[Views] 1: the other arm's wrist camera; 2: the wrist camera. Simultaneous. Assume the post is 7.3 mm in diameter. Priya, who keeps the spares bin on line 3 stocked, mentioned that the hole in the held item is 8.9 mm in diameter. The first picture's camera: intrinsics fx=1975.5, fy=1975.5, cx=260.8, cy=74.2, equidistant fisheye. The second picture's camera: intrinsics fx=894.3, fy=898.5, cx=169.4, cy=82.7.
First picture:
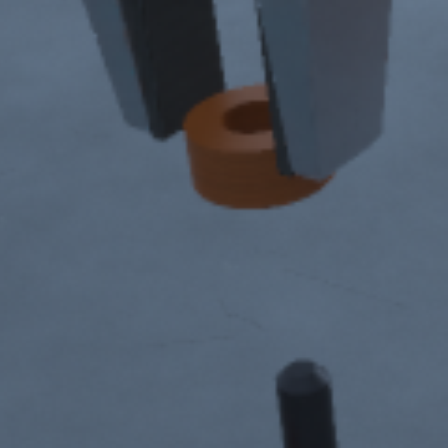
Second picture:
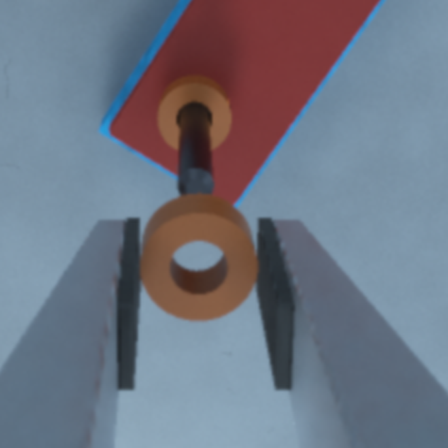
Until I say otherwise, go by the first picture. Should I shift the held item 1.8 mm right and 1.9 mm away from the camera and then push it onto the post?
Yes. It's already straight, so go ahead.
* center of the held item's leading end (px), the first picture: (264,174)
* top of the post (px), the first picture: (301,368)
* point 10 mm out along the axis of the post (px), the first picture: (294,304)
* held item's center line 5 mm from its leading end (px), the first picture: (259,138)
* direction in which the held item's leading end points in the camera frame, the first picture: [0.12, 0.90, 0.43]
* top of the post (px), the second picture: (195,188)
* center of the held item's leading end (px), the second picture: (197,245)
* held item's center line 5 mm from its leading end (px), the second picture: (198,259)
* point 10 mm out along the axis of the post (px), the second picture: (196,209)
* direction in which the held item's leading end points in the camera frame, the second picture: [0.00, -0.26, 0.97]
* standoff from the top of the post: 30.6 mm
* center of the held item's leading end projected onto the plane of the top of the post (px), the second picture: (196,176)
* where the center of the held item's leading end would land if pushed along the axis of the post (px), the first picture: (288,377)

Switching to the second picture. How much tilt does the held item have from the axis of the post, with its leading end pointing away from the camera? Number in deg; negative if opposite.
0
